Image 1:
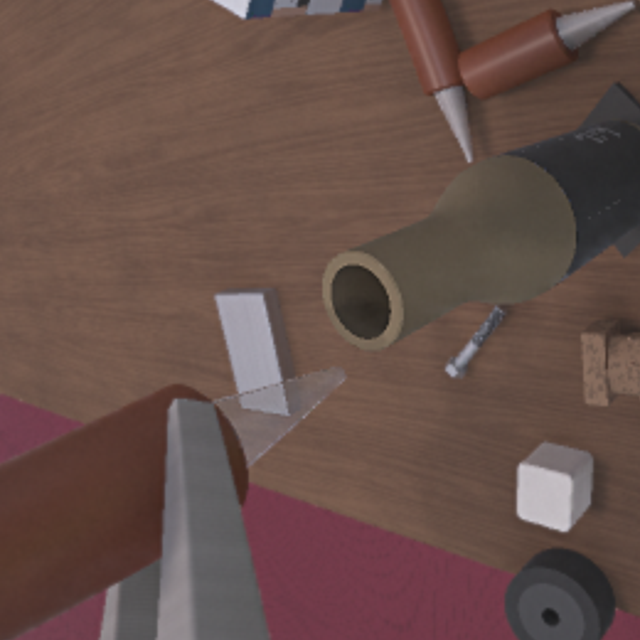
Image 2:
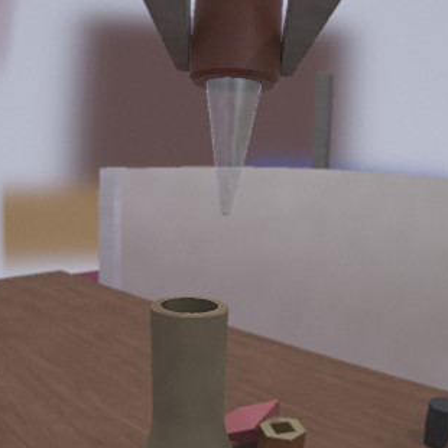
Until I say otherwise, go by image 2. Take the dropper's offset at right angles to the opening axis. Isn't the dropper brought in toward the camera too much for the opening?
Yes

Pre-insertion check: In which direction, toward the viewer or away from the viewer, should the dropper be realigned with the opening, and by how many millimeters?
Away from the viewer, 11.4 mm

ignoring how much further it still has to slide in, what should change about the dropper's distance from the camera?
make it farther

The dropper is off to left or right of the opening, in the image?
Right
